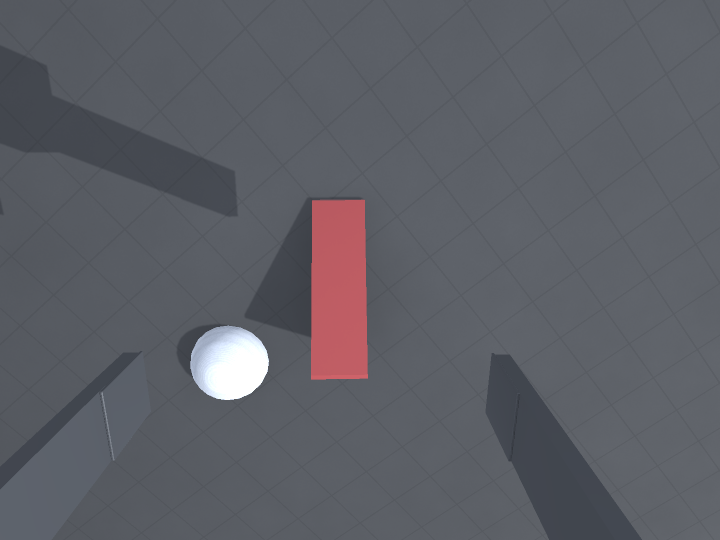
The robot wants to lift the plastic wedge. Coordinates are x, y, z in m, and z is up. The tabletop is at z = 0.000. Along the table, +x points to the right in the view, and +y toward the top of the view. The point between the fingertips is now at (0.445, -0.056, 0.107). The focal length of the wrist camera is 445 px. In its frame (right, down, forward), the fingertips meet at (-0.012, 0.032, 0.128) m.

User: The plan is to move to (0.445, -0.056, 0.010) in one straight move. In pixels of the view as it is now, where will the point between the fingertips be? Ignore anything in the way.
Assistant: (333, 279)

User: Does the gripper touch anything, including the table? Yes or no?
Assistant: No

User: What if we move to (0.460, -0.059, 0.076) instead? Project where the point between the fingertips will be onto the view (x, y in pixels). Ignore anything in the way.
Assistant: (366, 342)

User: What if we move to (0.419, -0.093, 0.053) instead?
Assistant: (270, 392)
